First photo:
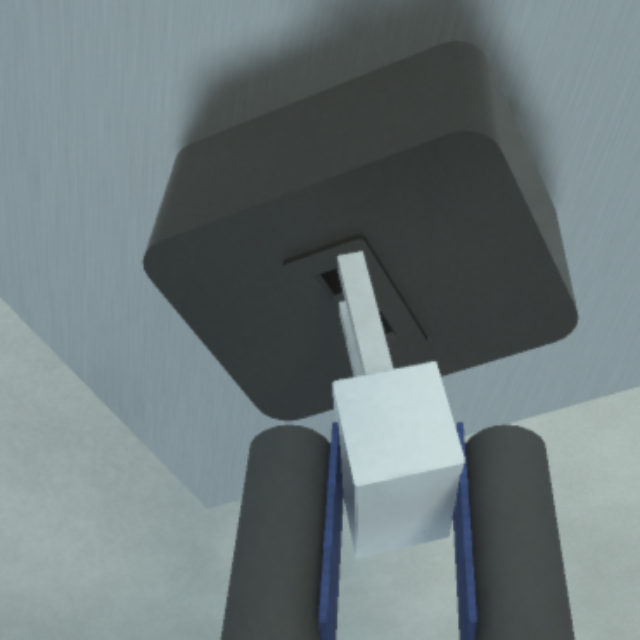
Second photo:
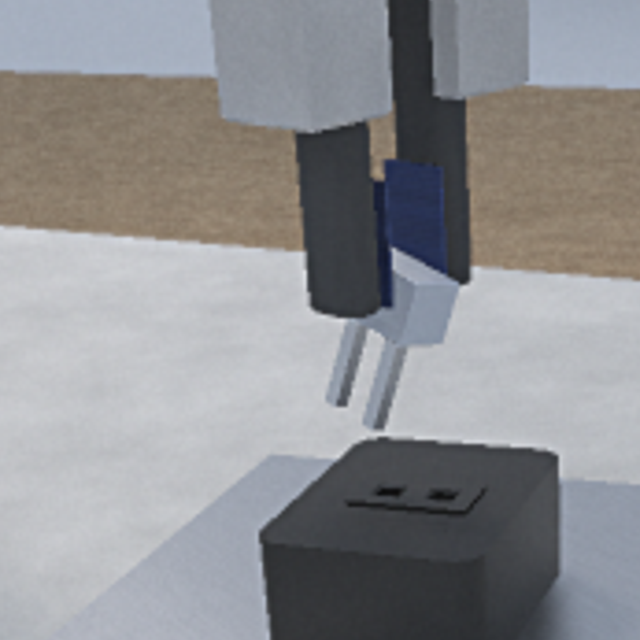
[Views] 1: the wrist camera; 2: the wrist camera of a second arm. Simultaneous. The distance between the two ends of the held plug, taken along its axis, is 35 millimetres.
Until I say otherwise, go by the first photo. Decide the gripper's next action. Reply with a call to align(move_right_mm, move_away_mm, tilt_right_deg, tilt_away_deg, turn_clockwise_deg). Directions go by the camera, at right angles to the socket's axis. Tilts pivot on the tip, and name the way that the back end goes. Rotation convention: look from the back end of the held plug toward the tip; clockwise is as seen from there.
align(1.2, 17.7, -14, -13, -24)
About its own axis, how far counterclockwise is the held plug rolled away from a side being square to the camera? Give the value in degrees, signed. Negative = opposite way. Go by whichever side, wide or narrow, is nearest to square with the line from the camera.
-7
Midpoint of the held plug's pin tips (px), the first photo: (350, 284)
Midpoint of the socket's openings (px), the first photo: (357, 306)
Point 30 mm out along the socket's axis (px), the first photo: (349, 453)
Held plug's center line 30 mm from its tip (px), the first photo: (397, 477)
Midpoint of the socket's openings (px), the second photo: (415, 492)
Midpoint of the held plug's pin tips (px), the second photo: (354, 415)
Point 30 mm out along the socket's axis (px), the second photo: (407, 355)
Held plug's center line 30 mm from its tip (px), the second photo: (391, 282)
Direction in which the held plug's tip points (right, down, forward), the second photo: [-0.27, 0.86, 0.43]
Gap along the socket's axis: 13.4 mm
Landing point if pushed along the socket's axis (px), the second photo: (358, 473)
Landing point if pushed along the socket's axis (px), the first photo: (354, 226)
